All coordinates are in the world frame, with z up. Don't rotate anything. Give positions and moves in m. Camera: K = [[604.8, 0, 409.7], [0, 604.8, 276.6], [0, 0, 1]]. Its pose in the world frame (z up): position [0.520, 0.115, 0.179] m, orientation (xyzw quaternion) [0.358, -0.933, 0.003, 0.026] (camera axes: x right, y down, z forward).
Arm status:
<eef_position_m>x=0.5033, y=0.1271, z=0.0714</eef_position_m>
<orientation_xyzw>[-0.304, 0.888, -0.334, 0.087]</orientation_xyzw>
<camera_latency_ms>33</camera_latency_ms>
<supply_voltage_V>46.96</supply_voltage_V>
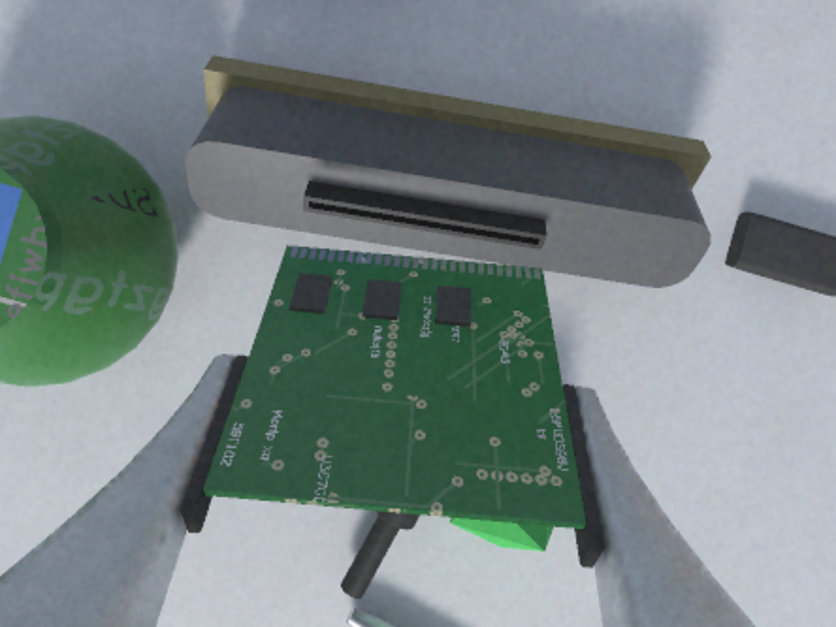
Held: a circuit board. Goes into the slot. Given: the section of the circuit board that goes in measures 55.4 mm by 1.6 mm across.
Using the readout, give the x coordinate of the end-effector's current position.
0.5033 m
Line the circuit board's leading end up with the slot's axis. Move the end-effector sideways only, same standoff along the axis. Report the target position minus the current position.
x=-0.0027, y=0.0007, z=-0.0020
